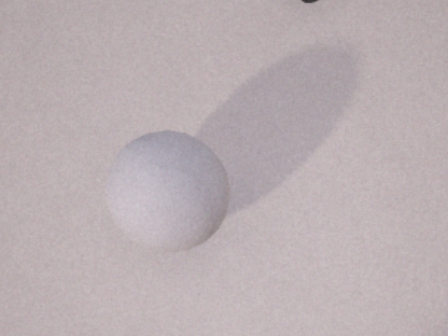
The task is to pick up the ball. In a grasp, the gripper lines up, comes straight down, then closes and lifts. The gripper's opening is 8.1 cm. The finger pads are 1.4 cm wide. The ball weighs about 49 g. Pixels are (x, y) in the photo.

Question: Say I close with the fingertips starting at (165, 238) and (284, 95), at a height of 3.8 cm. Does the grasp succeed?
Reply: No
